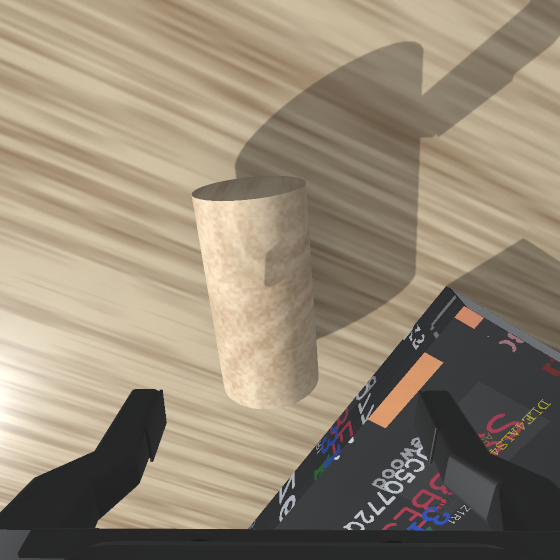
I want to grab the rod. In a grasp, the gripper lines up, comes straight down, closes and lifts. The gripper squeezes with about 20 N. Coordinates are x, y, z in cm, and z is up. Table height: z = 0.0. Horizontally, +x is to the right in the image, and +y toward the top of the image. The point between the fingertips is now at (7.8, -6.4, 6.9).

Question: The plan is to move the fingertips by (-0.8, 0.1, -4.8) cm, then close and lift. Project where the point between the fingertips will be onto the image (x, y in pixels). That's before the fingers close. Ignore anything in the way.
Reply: (268, 326)

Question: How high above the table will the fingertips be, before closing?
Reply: 2.1 cm

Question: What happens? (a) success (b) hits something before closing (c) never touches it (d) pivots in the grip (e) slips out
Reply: a

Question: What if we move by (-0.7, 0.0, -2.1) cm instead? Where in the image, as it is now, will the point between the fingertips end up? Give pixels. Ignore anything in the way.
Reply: (268, 366)

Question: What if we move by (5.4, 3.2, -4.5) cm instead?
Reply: (434, 255)

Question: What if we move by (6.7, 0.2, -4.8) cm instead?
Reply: (455, 322)

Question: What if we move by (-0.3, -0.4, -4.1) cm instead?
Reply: (280, 346)

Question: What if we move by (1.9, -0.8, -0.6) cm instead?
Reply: (347, 413)

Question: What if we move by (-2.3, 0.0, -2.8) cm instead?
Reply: (225, 355)
